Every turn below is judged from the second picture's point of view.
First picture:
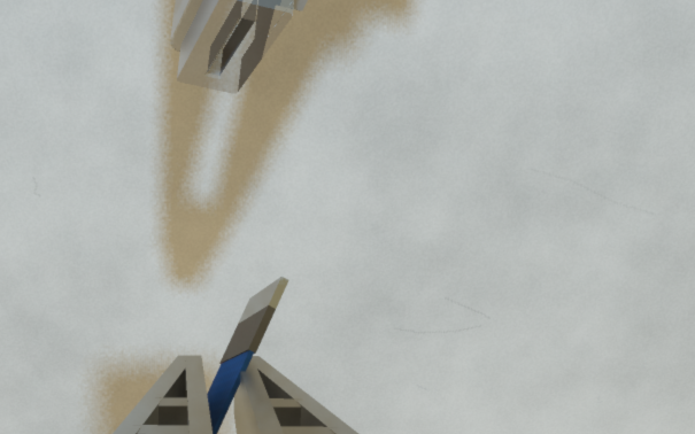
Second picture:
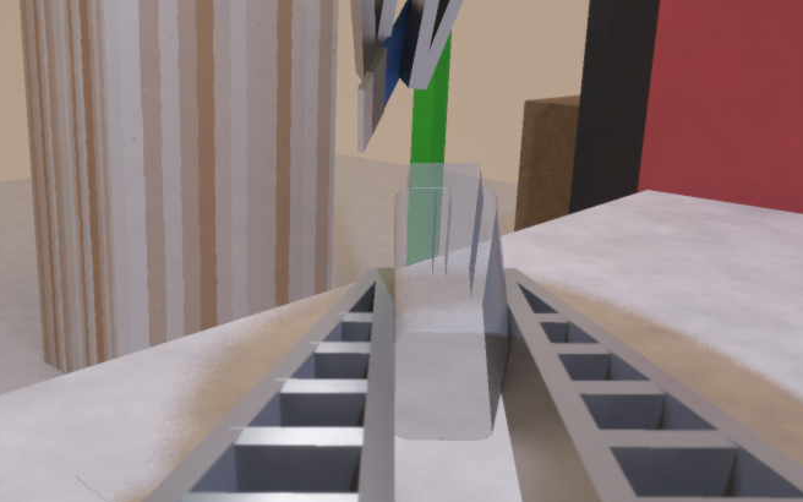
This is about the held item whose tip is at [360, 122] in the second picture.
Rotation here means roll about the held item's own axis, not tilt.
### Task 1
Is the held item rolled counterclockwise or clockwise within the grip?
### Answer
counterclockwise
